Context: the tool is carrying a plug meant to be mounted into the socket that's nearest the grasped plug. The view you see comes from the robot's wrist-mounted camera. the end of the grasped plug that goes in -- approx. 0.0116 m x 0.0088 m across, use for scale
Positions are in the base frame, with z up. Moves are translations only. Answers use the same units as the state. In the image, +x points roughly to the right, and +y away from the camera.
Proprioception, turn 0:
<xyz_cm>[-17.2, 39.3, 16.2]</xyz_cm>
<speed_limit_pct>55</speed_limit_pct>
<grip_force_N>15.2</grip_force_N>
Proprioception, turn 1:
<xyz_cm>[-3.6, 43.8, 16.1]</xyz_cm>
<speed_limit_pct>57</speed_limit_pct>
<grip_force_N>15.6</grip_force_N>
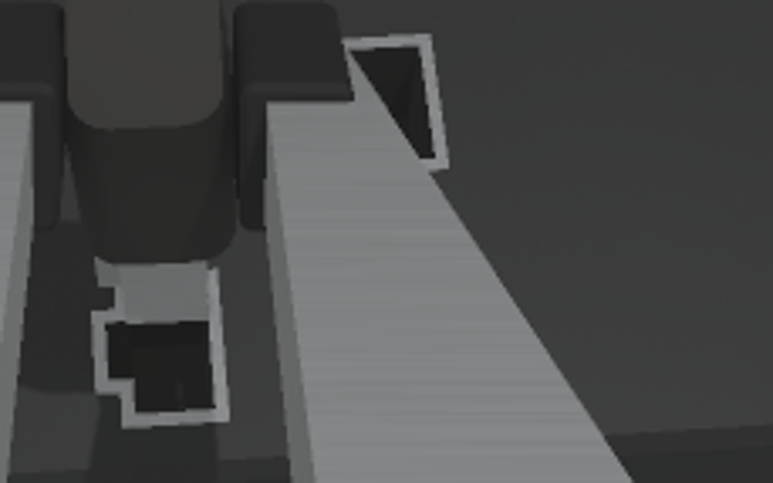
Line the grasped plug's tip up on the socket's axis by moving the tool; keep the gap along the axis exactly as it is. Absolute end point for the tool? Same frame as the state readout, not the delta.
[-3.6, 43.9, 16.1]
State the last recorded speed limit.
57%
